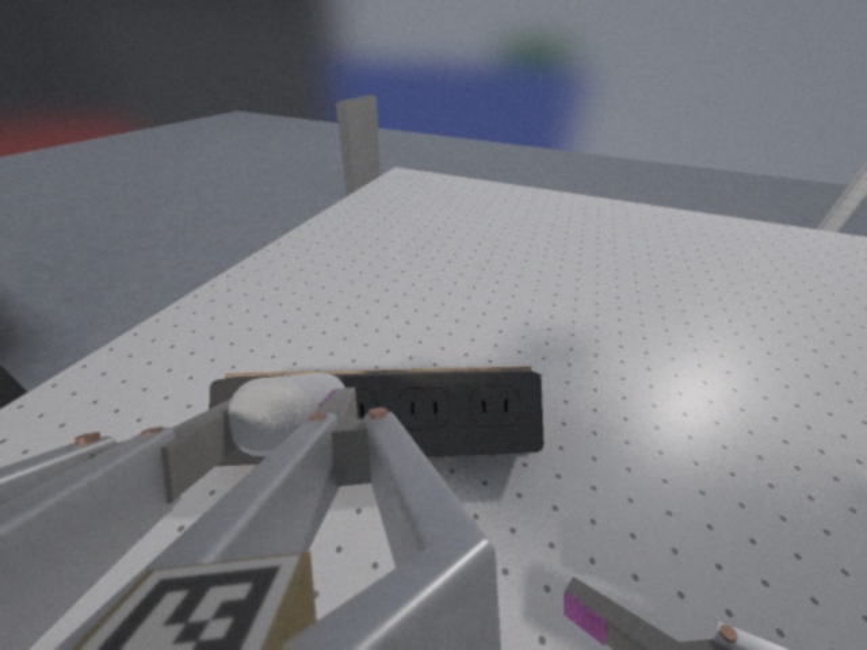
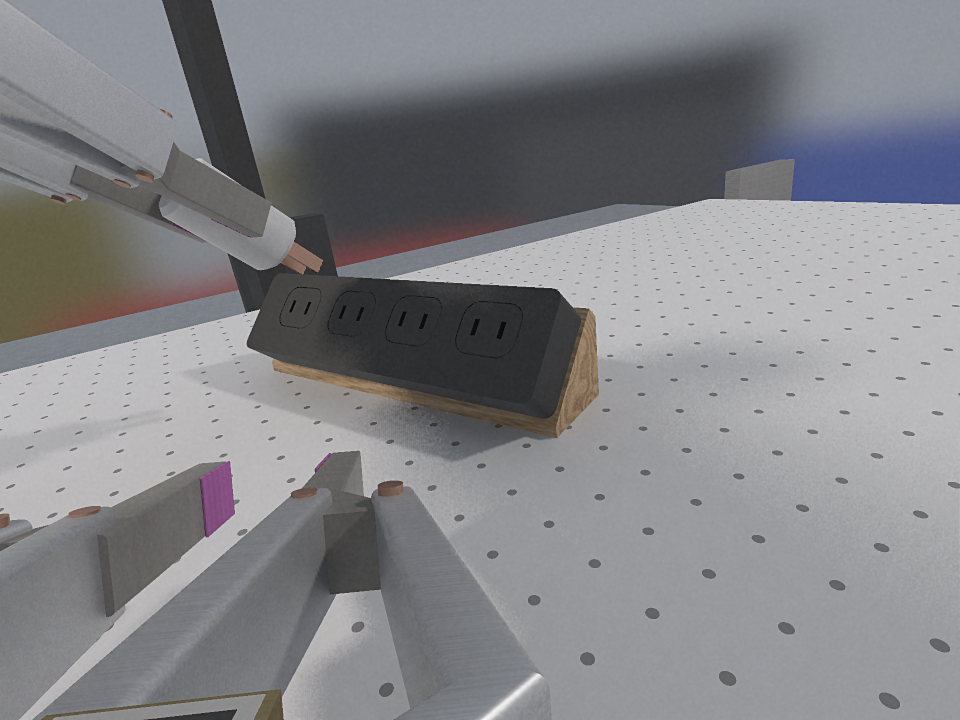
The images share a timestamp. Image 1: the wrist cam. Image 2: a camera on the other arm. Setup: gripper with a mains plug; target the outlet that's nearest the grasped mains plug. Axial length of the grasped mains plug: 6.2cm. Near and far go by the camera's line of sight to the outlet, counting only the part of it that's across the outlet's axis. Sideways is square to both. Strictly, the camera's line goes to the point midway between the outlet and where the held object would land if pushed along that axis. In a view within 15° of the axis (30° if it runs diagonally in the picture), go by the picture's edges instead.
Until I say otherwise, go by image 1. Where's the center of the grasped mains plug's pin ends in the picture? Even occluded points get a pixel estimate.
[331, 397]
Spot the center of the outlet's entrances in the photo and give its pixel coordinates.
[350, 410]
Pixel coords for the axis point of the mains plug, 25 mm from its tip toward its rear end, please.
[311, 403]
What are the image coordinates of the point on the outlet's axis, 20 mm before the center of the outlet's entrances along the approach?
[344, 417]
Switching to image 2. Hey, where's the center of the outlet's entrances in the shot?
[351, 313]
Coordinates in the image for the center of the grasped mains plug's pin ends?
[312, 268]
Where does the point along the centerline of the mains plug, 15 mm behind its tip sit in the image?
[284, 250]
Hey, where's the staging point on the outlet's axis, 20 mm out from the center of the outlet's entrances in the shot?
[320, 294]
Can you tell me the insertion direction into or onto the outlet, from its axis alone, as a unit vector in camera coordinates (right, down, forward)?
[0.51, 0.35, 0.79]
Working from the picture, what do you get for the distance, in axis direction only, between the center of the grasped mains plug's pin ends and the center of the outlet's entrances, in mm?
25.4
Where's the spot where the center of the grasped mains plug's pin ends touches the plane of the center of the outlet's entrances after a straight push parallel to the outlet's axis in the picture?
[351, 293]
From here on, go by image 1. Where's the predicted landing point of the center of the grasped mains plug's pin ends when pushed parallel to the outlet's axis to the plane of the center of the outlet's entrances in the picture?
[341, 391]
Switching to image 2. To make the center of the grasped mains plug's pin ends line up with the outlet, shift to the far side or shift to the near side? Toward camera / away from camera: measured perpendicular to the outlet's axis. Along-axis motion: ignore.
near side
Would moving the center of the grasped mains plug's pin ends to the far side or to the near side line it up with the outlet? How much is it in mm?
7.8 mm to the near side
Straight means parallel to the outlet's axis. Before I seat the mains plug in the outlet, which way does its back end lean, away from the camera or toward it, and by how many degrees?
Away from the camera, by 7.9 degrees.
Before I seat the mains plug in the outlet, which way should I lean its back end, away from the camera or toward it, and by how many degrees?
Toward the camera, by 7.9 degrees.
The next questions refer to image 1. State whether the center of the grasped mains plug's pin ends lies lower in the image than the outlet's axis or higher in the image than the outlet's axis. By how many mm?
10.3 mm higher
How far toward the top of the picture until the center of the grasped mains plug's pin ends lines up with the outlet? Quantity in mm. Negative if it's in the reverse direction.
-10.3
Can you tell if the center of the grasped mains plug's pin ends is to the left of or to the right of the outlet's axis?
left
